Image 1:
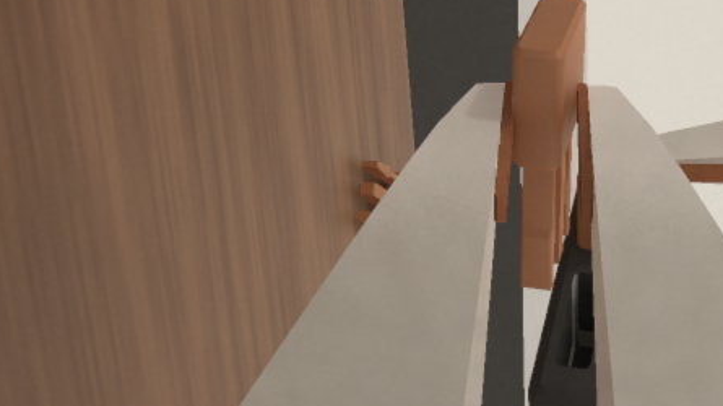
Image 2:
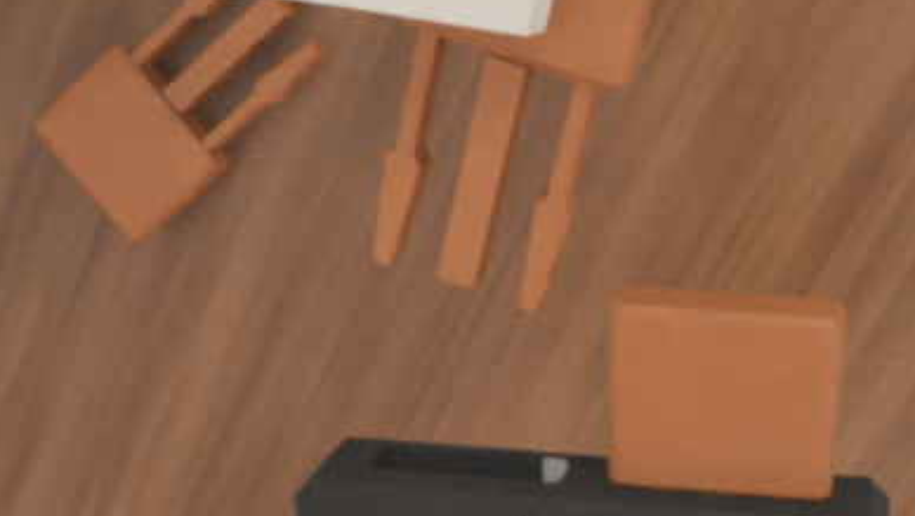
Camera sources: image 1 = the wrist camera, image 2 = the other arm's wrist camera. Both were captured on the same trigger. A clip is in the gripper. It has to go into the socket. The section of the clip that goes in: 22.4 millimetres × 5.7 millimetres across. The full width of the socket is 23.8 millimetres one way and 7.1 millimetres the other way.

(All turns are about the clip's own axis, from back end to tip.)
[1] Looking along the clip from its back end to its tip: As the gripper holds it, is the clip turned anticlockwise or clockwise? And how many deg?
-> Clockwise, 10 deg
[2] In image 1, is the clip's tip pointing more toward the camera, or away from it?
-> Away
